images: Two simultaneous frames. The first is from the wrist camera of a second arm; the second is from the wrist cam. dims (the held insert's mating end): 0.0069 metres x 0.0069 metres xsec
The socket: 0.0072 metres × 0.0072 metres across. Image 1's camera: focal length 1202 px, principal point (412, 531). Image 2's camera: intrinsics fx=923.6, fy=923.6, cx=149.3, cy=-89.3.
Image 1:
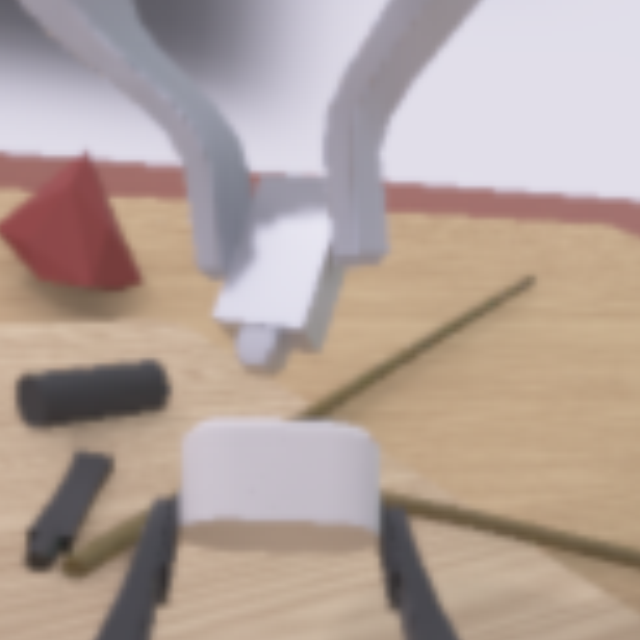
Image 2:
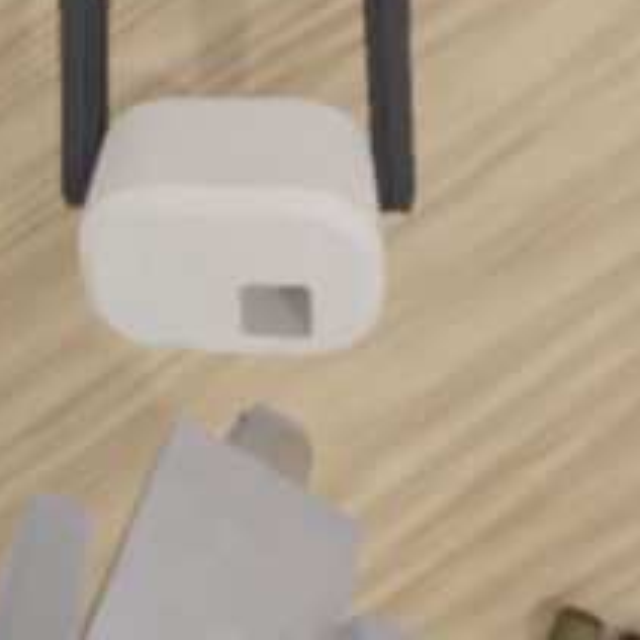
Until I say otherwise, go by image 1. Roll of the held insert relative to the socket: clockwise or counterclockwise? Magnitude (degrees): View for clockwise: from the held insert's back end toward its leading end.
Clockwise, 24°
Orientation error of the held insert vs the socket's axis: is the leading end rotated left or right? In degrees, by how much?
Left, 15°
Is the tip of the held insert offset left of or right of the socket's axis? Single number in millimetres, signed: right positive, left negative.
0.0
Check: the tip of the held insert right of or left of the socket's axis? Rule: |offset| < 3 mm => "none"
none
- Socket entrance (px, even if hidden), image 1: (253, 444)
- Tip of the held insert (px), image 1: (255, 370)
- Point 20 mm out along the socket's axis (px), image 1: (257, 327)
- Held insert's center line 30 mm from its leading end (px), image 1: (307, 212)
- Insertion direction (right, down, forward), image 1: [0.00, 0.97, -0.24]
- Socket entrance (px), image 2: (275, 312)
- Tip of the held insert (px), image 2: (272, 427)
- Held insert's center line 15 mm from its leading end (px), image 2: (216, 605)
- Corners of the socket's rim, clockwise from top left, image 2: (236, 284), (310, 286), (313, 339), (241, 337)
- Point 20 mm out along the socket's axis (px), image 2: (271, 512)
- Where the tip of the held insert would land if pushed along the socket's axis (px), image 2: (275, 312)
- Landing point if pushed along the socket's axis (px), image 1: (253, 444)
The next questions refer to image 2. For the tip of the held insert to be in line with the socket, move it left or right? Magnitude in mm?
0.0 mm
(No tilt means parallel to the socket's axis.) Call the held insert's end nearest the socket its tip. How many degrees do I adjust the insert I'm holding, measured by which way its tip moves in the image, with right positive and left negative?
-15°
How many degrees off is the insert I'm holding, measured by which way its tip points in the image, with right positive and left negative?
15°
